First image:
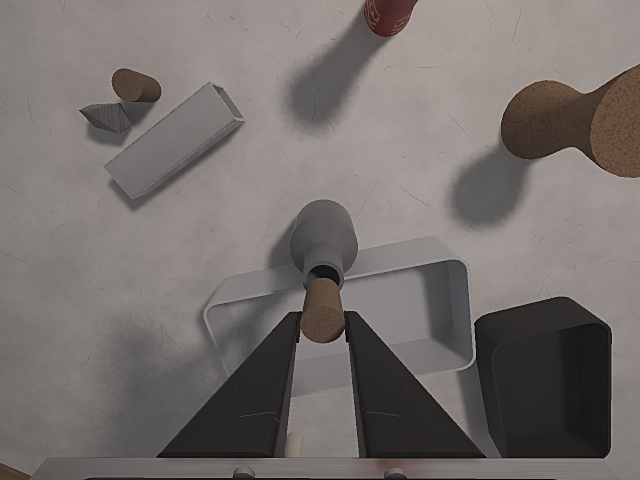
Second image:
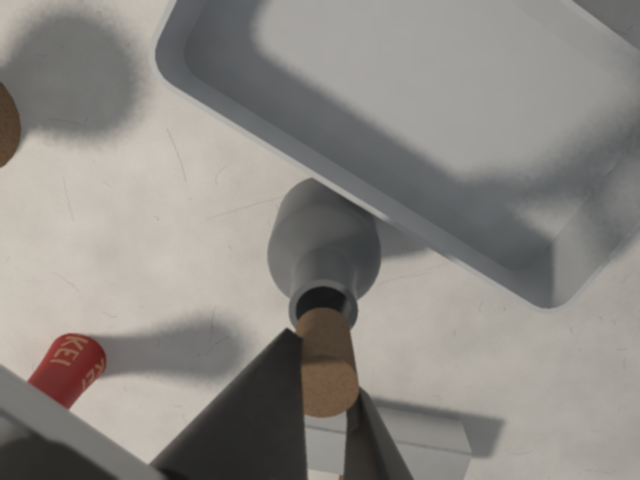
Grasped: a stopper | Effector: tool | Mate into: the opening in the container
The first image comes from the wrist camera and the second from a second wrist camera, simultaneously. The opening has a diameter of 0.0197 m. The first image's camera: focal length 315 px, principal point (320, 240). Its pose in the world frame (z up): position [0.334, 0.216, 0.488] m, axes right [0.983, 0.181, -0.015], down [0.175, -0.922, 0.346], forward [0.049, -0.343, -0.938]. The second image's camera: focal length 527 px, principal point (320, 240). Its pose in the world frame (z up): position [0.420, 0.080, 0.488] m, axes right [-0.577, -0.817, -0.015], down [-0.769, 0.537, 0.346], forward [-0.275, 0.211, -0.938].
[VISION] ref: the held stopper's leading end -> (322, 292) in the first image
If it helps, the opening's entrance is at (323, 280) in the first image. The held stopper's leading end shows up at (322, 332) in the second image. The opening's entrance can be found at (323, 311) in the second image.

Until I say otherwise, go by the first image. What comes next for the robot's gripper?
It's lined up and straight, so push it straight in.
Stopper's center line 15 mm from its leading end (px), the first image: (322, 307)
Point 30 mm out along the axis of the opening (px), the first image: (322, 308)
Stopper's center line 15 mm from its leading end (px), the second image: (322, 357)
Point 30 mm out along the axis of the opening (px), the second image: (322, 359)
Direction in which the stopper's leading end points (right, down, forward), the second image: [0.01, -0.35, 0.94]
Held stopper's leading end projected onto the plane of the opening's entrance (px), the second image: (323, 311)
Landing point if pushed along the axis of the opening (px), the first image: (323, 280)
